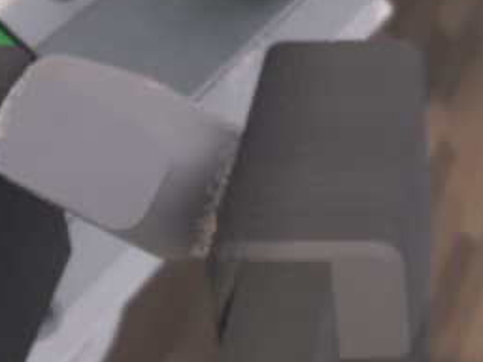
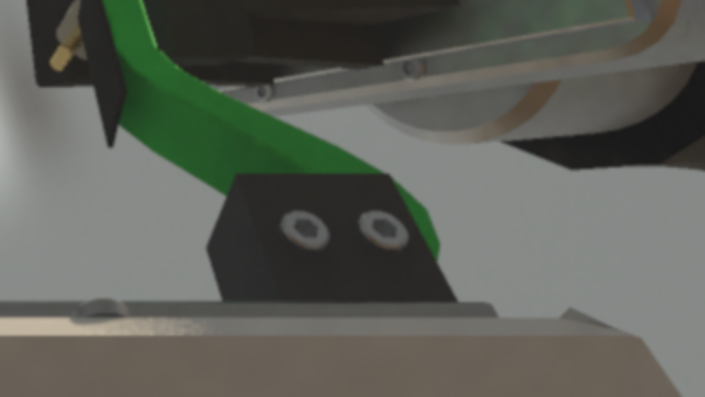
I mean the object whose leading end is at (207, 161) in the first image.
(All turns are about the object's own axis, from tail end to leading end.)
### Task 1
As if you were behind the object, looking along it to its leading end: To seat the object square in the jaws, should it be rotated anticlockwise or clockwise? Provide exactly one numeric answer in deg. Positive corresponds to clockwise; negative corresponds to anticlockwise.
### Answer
-25.3
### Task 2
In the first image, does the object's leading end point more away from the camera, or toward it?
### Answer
Away
